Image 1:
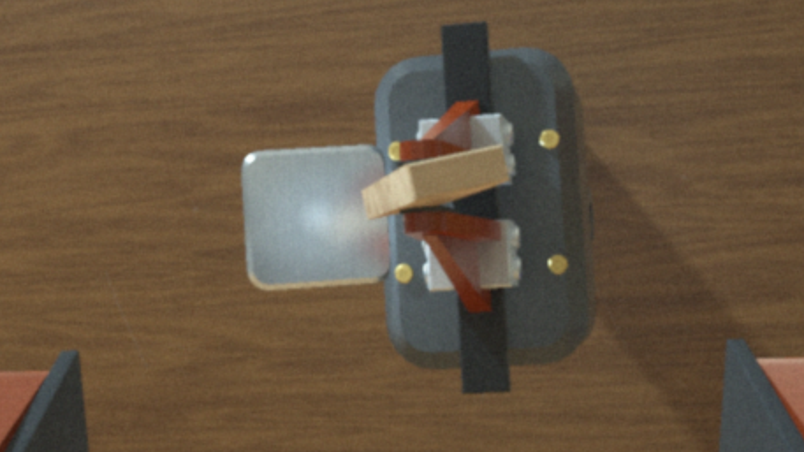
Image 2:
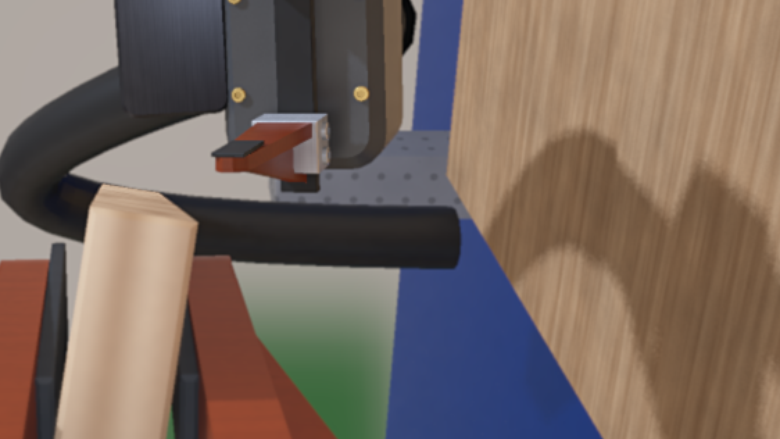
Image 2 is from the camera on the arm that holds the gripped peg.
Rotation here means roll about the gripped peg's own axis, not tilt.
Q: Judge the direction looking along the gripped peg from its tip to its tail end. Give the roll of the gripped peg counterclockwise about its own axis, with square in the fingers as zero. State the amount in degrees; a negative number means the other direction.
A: 10
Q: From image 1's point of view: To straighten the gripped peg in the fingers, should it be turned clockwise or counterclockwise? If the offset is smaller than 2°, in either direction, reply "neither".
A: clockwise
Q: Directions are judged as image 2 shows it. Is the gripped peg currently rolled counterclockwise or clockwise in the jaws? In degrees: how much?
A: clockwise, 10°
